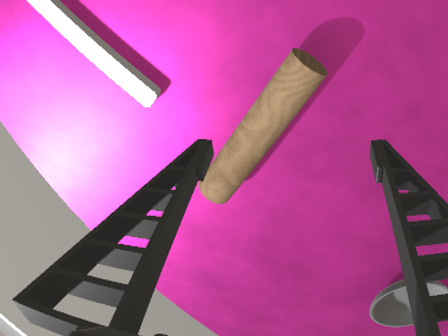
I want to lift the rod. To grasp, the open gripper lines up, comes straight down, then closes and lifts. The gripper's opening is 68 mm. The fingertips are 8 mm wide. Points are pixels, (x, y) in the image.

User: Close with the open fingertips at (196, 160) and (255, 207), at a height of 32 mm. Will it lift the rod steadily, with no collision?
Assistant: No.
